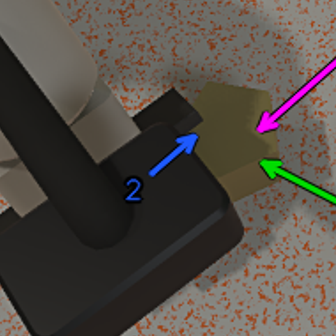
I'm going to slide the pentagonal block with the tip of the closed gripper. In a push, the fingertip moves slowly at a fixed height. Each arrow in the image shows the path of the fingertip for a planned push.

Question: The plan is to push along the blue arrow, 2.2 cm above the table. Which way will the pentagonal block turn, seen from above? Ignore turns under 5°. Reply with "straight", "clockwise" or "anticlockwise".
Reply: clockwise
